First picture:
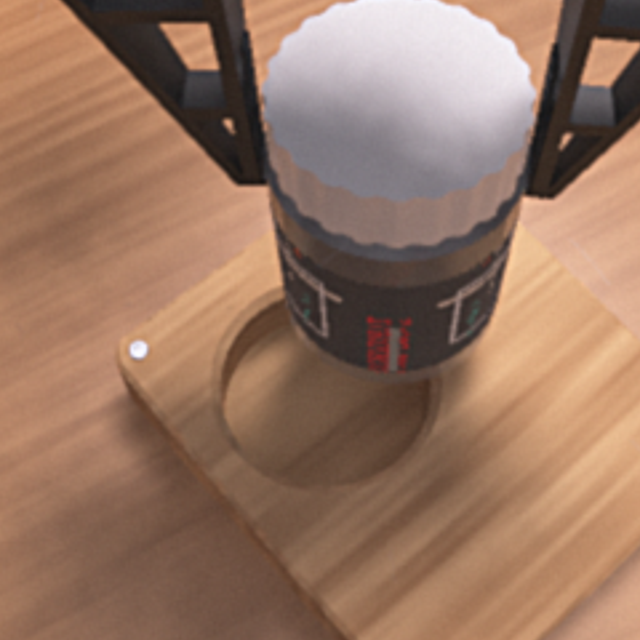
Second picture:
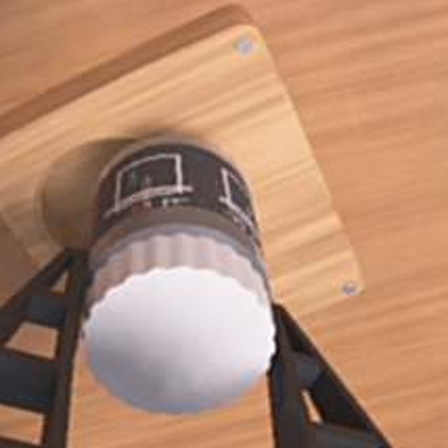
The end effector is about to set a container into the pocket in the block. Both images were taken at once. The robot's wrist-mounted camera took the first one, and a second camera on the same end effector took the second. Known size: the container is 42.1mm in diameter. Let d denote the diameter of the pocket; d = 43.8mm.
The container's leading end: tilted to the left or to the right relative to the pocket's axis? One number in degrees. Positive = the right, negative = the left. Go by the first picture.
4
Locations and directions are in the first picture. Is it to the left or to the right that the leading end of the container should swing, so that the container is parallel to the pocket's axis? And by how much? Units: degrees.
4° left
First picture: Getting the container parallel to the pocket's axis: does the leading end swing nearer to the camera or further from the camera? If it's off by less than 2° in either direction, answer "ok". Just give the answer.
ok
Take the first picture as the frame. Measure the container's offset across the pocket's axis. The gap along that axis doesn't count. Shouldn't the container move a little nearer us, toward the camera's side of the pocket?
Yes
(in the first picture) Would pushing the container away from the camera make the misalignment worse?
Yes
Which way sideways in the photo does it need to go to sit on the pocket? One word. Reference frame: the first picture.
left
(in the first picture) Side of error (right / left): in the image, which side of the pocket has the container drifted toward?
Right
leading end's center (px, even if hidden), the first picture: (391,290)
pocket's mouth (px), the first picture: (326,380)
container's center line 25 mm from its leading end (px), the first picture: (394,222)
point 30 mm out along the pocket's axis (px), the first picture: (331,317)
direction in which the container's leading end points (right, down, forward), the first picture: [0.04, 0.41, 0.91]
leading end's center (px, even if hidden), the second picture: (172,202)
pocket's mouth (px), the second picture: (114,209)
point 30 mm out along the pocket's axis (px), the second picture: (116,271)
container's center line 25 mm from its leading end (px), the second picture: (174,252)
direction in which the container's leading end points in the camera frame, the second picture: [-0.01, -0.61, 0.79]
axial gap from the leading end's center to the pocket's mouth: 13 mm
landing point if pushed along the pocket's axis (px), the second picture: (168,177)
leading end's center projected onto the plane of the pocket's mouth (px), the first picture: (385,319)
